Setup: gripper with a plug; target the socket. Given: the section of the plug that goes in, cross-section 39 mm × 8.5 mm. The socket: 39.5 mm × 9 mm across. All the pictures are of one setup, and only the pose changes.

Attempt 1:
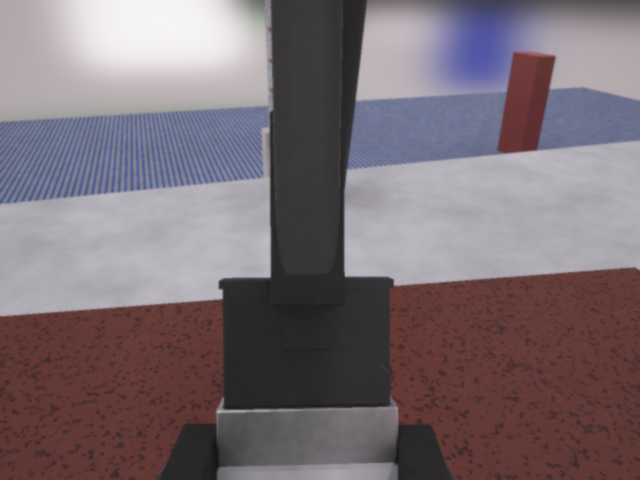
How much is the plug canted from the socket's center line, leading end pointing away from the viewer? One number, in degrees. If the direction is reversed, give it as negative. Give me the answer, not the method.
0
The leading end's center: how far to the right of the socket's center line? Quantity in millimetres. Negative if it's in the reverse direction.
0.0
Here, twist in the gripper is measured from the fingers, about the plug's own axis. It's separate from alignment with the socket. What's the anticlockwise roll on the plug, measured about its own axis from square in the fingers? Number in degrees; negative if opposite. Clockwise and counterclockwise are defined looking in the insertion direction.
0
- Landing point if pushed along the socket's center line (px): (307, 401)

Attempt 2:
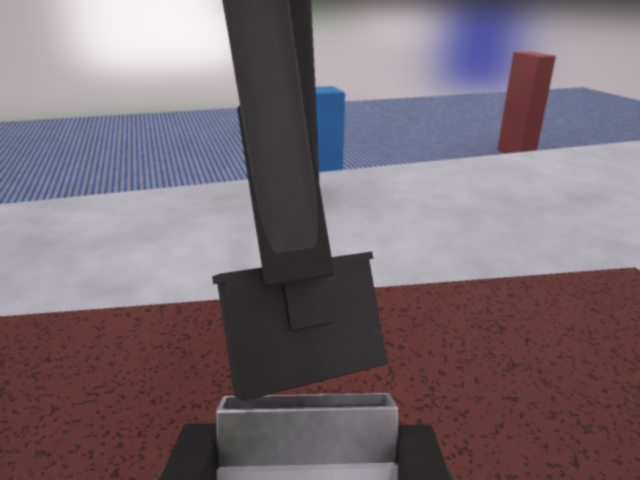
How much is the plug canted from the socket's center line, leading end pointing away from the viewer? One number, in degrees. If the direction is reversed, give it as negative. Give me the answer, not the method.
-5
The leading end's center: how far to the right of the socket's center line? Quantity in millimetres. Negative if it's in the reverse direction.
+1.6
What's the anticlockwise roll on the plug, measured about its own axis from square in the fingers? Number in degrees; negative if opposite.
+20
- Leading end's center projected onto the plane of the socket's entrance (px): (313, 395)

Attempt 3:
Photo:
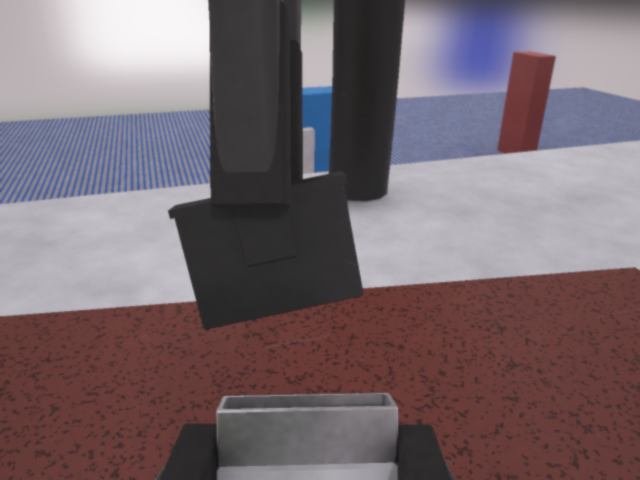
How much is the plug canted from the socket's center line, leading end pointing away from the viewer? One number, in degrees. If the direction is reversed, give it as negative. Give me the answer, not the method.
+12
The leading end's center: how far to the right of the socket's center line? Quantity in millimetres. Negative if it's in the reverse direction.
-5.5
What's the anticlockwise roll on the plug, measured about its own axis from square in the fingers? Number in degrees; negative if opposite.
+8
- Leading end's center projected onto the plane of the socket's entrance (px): (284, 398)

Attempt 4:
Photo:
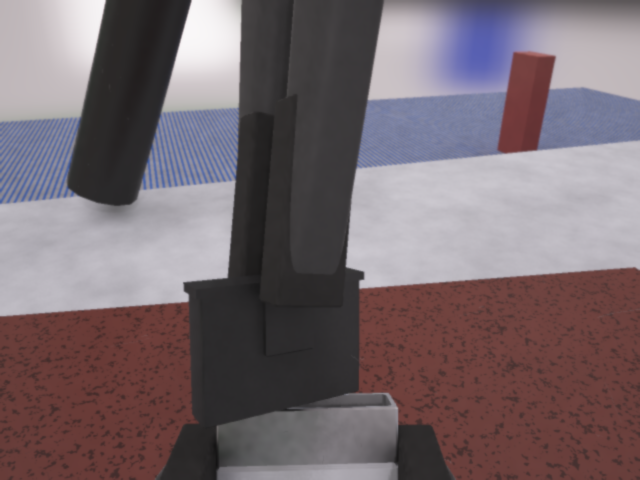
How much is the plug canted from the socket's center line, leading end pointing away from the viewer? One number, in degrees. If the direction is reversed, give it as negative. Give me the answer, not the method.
+6
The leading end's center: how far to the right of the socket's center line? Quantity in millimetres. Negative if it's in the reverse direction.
-6.4
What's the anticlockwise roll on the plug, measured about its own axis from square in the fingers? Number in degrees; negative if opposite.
0
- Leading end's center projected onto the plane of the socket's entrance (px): (280, 408)

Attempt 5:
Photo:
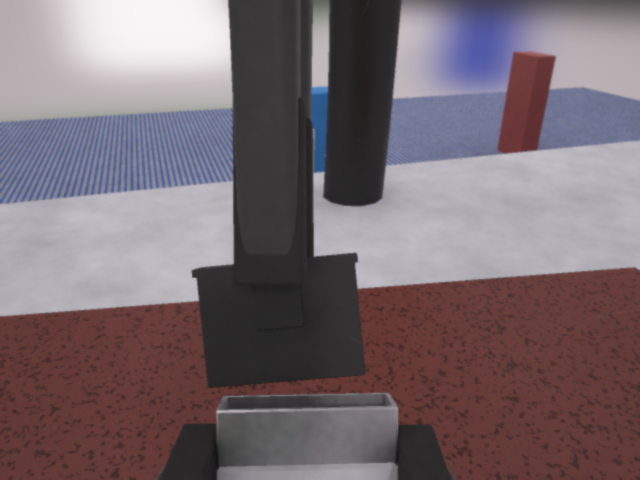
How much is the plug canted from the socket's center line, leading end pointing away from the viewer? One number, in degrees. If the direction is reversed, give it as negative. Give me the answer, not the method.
+1
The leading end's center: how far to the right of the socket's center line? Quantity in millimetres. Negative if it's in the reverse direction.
-4.7
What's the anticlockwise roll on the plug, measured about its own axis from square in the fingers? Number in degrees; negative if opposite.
+2
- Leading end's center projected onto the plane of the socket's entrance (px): (287, 394)
